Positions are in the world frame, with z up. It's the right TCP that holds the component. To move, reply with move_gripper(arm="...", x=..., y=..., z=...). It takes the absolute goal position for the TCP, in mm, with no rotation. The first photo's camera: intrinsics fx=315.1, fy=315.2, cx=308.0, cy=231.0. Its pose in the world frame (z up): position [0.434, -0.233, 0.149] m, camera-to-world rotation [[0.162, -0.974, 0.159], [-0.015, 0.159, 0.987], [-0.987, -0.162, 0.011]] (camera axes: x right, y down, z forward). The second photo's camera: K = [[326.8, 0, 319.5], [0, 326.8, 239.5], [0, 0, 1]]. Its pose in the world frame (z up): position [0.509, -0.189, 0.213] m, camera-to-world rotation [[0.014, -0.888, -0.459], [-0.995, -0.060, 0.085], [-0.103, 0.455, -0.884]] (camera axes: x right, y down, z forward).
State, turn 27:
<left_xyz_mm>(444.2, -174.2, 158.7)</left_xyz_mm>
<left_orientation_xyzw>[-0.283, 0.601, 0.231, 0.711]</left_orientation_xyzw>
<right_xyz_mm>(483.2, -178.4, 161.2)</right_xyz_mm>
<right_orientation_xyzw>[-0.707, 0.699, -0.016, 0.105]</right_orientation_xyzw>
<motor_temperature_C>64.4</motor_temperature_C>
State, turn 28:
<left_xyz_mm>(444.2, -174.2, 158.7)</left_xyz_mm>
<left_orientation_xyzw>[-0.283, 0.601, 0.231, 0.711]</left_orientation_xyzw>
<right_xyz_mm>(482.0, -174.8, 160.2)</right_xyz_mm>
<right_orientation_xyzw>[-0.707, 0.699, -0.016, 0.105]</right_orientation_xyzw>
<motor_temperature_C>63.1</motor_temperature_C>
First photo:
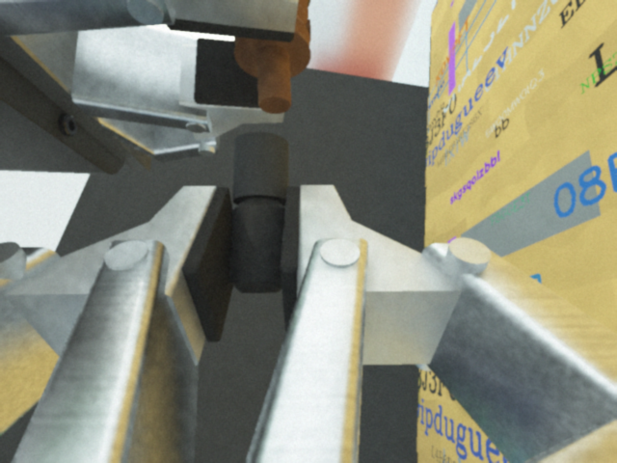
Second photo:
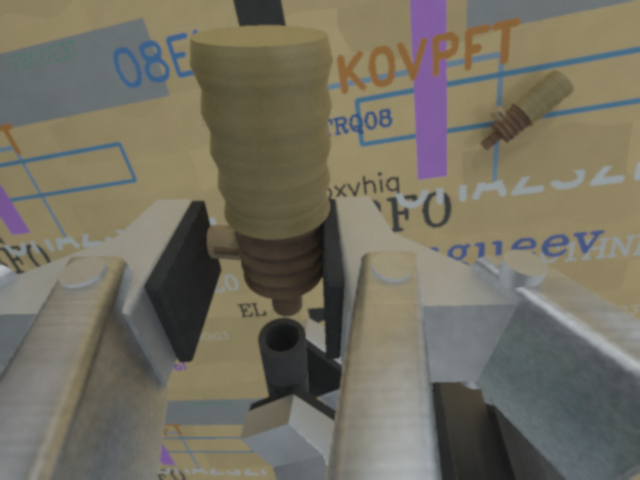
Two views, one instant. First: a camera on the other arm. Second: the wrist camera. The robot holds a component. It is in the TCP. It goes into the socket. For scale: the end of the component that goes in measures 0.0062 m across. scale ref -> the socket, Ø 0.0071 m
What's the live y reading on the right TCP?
-174.8 mm
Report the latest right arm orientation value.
[-0.707, 0.699, -0.016, 0.105]
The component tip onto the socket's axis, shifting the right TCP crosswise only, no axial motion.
move_gripper(arm="right", x=481.6, y=-173.6, z=162.7)
